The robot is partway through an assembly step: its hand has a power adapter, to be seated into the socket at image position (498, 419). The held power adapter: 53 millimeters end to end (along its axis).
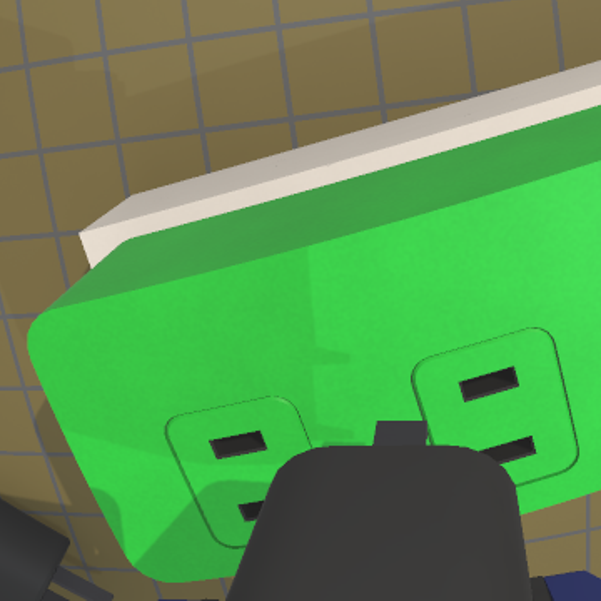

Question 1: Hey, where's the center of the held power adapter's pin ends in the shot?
(404, 465)

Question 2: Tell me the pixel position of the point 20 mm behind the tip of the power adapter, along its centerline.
(394, 561)

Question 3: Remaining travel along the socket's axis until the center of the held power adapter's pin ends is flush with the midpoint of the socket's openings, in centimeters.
1.48 cm

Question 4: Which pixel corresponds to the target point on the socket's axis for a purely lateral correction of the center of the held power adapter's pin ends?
(515, 472)

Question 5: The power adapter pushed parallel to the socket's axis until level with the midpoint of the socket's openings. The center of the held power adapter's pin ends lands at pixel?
(400, 411)

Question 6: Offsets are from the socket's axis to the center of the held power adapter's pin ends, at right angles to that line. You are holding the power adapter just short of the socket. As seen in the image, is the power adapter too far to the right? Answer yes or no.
No

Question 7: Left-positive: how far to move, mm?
-14.0 mm

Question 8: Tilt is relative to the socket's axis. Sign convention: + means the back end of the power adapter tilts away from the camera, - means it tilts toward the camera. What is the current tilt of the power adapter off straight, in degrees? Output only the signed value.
-2

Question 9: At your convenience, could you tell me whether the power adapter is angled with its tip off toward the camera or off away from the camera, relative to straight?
Away

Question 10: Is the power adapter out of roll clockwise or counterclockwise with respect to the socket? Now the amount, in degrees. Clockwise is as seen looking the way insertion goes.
Clockwise, 13°

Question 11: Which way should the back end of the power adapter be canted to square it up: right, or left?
It should be canted right.

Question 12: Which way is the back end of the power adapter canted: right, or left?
It's canted left.

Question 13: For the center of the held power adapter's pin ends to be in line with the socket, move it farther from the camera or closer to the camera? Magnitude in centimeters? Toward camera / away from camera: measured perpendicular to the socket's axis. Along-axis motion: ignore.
Farther, 0.47 cm

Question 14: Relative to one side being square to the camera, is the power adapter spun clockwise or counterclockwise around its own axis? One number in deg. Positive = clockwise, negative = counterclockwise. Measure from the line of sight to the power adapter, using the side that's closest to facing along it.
-6
